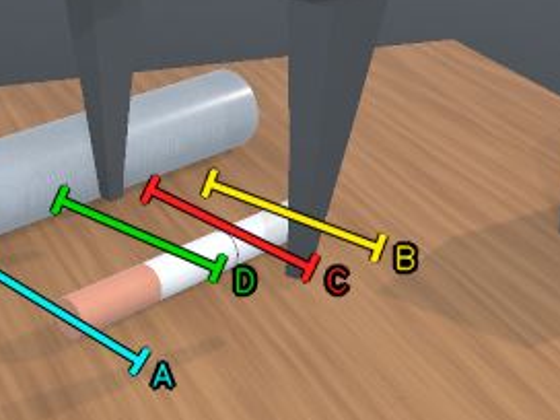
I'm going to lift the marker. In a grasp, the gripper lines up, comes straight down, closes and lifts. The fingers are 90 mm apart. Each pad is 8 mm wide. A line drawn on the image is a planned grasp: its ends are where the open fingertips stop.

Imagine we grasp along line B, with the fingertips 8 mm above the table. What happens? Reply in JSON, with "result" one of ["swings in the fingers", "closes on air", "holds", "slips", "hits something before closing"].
{"result": "holds"}
